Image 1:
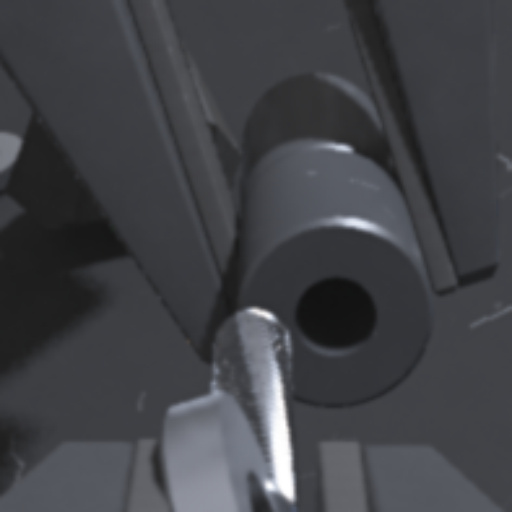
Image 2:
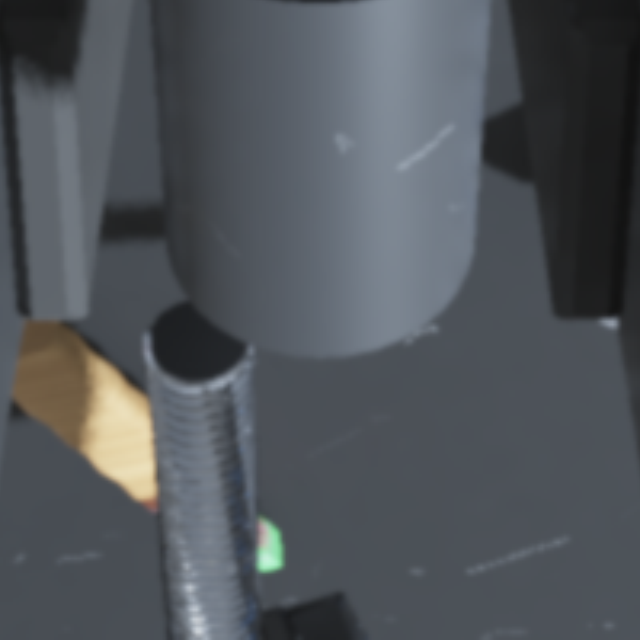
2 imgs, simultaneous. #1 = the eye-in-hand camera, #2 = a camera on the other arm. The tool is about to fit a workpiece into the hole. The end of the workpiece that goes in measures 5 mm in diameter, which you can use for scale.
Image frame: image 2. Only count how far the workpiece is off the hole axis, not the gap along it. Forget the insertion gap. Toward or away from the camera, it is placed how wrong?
Too much toward the camera
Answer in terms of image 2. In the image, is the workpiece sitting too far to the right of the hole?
No
